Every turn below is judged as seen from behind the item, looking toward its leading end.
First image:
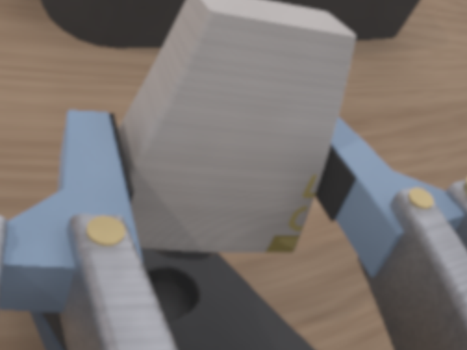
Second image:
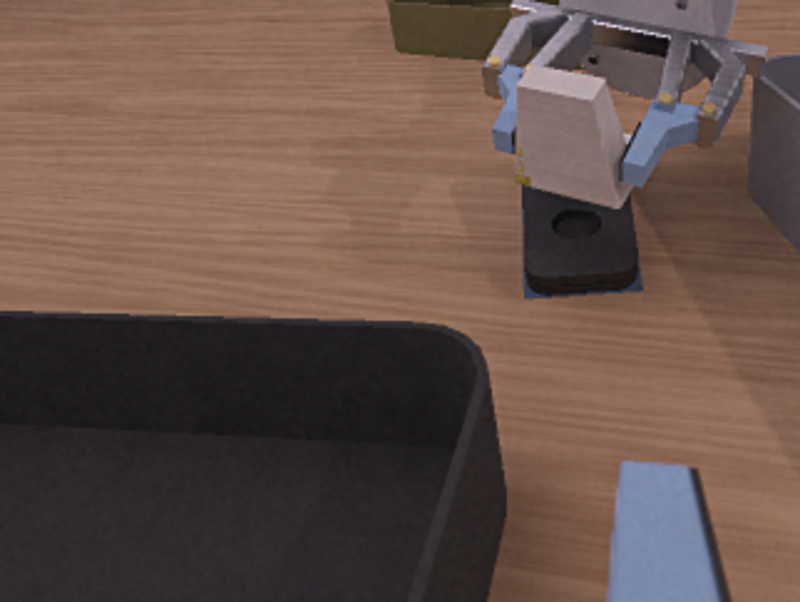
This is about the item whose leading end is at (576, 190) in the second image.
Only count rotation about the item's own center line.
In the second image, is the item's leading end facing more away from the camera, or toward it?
Away
